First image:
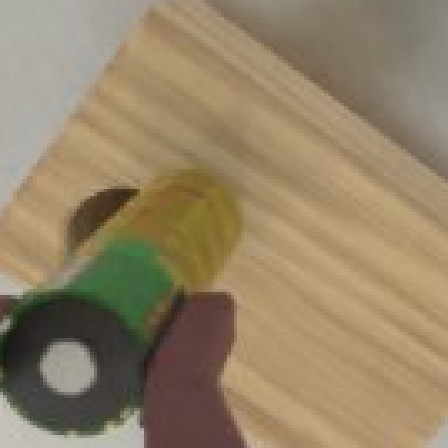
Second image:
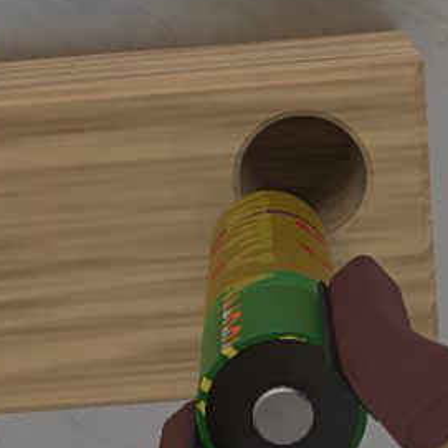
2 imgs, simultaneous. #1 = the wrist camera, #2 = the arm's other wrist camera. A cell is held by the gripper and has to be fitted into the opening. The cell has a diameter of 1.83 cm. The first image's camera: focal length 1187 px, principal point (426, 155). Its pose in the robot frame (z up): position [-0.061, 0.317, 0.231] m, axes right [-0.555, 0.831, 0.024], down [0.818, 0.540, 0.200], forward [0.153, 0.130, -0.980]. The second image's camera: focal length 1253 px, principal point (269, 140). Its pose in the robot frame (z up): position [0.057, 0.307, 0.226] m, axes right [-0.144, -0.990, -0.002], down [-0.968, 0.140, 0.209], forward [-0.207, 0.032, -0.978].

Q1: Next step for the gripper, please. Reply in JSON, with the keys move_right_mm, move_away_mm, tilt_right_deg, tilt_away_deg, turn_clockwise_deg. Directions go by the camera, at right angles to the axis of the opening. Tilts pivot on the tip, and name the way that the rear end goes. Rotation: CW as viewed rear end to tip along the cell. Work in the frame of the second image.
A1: {"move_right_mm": 5.8, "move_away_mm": -10.5, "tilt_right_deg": -2, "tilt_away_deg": 1, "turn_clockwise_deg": 0}
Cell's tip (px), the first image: (188, 221)
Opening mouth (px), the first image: (123, 246)
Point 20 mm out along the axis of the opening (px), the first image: (94, 282)
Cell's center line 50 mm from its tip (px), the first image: (107, 320)
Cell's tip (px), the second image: (268, 246)
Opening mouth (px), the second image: (303, 179)
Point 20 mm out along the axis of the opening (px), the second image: (306, 214)
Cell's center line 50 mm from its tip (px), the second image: (278, 361)
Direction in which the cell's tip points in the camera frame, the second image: [-0.02, -0.19, 0.98]
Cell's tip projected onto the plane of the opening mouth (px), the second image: (268, 246)
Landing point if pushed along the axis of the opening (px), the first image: (189, 220)

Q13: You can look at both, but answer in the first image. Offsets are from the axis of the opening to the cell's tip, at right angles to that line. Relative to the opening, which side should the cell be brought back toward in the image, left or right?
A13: Left

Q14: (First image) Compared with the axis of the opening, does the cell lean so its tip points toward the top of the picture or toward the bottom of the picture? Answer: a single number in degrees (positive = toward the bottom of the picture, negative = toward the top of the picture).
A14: 0
